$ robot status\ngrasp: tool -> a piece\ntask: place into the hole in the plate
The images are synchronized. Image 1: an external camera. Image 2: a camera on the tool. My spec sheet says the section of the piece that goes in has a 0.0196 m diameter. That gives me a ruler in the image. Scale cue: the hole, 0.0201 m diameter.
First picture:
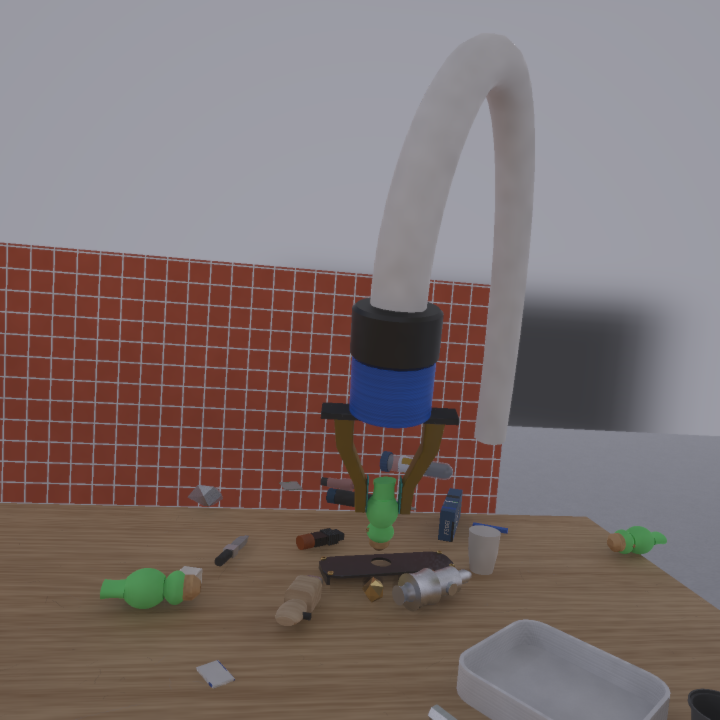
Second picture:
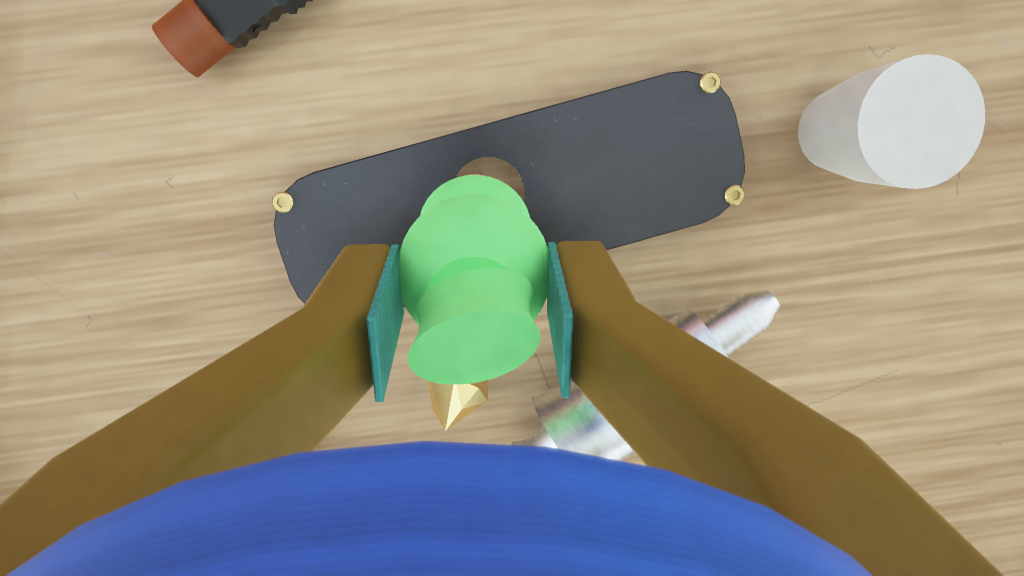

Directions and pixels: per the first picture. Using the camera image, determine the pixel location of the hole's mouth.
(381, 561)

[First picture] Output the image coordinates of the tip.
(378, 547)

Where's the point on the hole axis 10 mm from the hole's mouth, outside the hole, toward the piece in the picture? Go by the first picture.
(382, 551)

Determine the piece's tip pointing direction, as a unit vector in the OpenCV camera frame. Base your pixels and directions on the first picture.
[-0.07, 0.94, 0.33]

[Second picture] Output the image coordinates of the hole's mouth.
(488, 194)

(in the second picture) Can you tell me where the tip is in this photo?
(475, 206)

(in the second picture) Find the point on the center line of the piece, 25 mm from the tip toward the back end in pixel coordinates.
(474, 241)

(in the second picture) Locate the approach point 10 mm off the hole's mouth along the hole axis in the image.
(489, 195)

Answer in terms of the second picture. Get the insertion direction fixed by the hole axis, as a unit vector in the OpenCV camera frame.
[-0.05, -0.18, 0.98]

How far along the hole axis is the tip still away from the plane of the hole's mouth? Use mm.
14.8 mm

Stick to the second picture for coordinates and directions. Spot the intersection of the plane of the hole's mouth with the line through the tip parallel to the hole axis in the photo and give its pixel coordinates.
(475, 202)

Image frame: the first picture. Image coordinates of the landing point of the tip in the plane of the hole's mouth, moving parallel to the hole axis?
(377, 562)

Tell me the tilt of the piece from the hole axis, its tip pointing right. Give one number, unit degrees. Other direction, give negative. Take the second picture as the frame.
0

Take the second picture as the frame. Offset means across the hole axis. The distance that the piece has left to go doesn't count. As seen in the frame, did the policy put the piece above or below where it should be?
Below

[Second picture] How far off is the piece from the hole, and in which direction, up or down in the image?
2.3 mm down

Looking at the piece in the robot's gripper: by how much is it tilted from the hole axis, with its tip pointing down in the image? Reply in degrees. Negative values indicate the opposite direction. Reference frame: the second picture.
-14

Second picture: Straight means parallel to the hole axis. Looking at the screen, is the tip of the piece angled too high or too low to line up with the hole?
Too high
